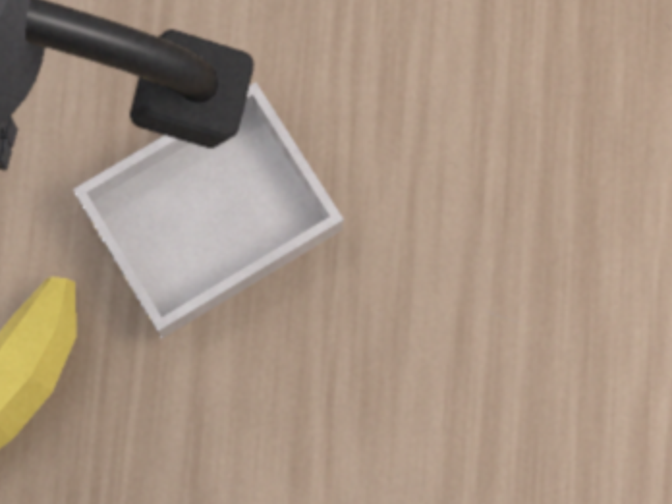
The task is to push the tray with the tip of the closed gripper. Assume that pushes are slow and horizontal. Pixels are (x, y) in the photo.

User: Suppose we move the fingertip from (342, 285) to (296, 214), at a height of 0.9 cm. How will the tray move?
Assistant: It slides, and turns counterclockwise by about 20° (seen from above).
